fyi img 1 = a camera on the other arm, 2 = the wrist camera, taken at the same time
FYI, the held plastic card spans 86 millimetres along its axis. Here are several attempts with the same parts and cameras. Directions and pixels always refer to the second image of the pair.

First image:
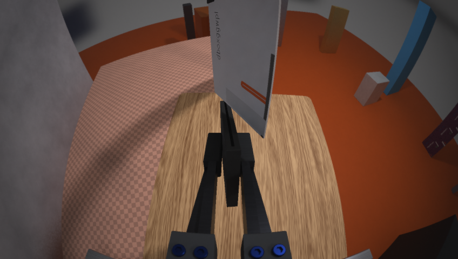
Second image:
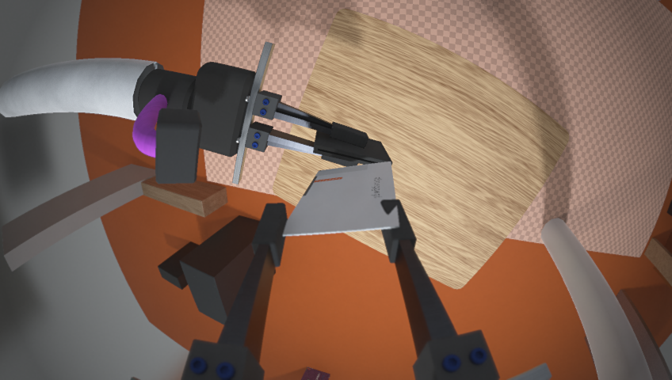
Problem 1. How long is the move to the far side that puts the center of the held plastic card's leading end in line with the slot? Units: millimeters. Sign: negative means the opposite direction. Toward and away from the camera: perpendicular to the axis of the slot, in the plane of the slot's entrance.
-4.7
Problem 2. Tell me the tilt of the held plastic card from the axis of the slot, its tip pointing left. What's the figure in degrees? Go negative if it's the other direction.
-9
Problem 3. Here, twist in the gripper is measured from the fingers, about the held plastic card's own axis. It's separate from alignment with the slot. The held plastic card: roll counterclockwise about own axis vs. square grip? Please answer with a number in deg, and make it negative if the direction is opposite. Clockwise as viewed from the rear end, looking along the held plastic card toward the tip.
10
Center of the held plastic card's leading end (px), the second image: (354, 166)
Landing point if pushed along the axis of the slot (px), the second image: (353, 163)
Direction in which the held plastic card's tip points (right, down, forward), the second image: [0.16, -0.41, 0.90]

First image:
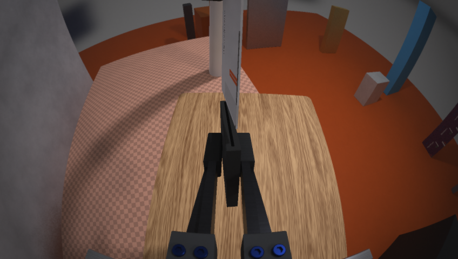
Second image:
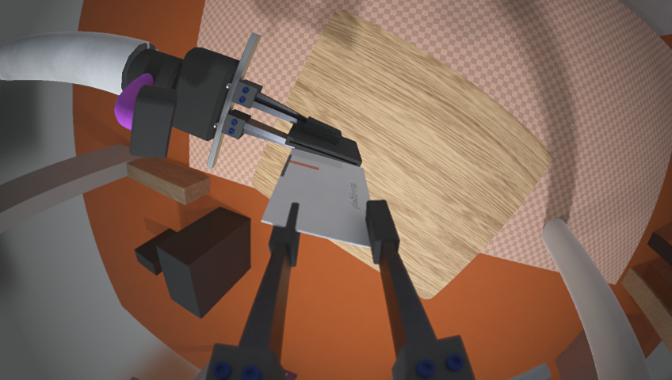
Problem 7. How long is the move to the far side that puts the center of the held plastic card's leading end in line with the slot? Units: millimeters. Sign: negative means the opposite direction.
-1.2
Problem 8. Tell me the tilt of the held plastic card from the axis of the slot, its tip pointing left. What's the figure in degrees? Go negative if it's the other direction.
-2
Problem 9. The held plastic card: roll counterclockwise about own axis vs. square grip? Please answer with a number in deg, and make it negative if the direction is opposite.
-18
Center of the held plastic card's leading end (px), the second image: (328, 158)
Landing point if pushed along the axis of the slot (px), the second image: (328, 154)
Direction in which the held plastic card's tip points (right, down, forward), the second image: [0.00, -0.50, 0.87]

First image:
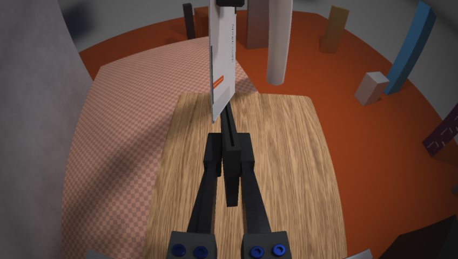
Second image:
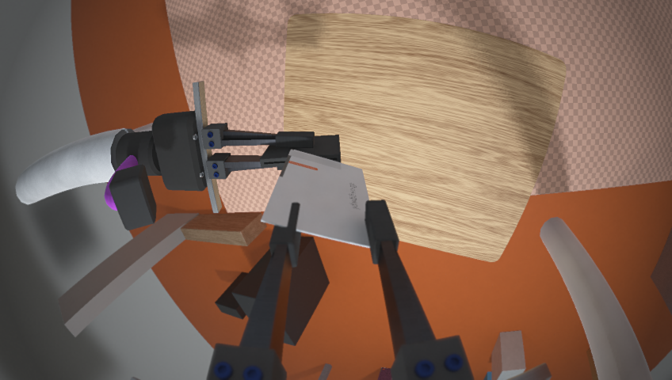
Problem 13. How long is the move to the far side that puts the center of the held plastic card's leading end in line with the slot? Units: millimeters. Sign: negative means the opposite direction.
5.2
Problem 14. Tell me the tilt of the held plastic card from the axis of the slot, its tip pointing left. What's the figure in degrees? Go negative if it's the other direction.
0
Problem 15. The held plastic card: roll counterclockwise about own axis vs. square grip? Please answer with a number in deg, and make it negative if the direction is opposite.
-19
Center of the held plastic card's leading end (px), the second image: (326, 159)
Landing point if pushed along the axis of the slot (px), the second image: (327, 159)
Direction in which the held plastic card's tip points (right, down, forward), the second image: [-0.01, -0.49, 0.87]

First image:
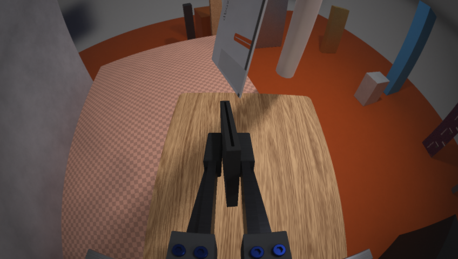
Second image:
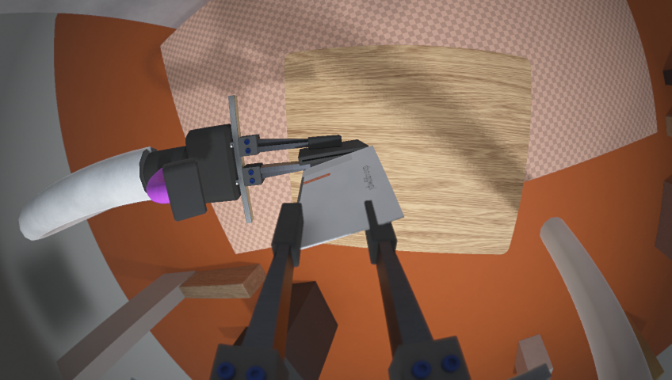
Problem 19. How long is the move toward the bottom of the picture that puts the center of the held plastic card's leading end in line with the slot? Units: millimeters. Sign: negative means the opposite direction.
2.9
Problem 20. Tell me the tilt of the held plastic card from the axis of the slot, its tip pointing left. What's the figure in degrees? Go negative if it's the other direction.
-5
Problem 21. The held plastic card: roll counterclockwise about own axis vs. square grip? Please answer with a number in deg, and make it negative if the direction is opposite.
20
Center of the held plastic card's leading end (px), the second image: (337, 158)
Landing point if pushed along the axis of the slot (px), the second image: (333, 152)
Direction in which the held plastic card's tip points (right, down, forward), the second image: [-0.03, -0.50, 0.87]
